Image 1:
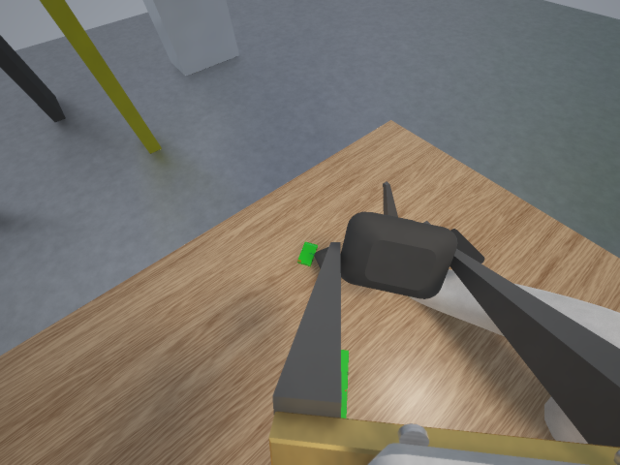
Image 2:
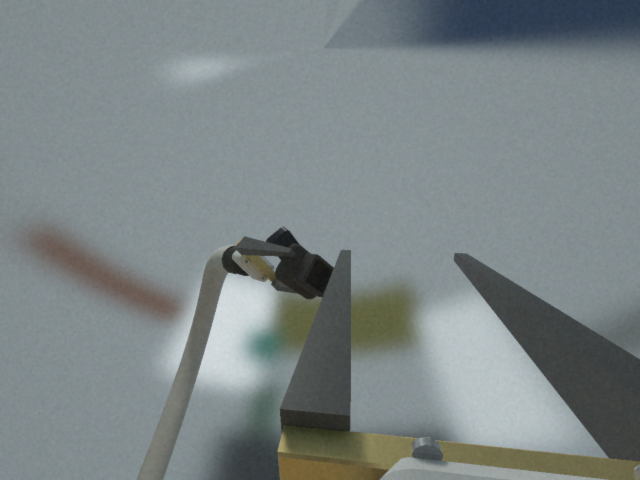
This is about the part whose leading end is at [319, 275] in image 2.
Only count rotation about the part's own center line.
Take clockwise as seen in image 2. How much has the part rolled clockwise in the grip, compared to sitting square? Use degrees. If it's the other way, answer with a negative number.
-11
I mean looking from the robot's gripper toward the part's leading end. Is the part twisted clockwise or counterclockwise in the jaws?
clockwise
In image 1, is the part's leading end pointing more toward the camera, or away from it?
away
